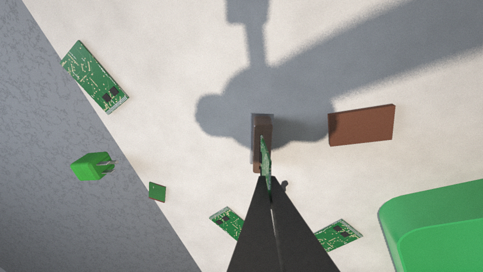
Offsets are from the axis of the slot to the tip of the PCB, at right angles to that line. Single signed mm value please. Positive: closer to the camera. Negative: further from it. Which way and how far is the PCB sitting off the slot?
2.8
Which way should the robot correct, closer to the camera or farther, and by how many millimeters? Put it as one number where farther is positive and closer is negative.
+2.8 mm
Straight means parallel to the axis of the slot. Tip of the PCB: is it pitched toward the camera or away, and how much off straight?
Away, 14.3°
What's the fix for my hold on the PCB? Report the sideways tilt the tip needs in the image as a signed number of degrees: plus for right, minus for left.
2.9°
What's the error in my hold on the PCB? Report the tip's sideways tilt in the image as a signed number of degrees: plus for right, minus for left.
-2.9°
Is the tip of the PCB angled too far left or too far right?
Too far left
